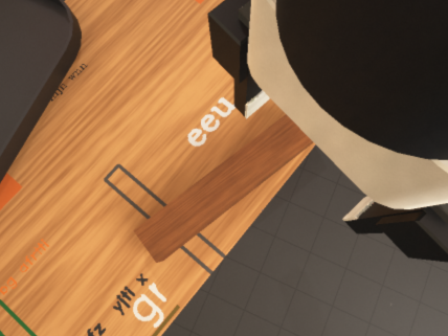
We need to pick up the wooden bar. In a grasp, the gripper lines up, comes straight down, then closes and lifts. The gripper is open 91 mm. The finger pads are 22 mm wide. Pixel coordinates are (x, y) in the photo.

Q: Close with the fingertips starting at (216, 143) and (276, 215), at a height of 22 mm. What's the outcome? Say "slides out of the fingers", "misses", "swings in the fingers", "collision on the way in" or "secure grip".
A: secure grip
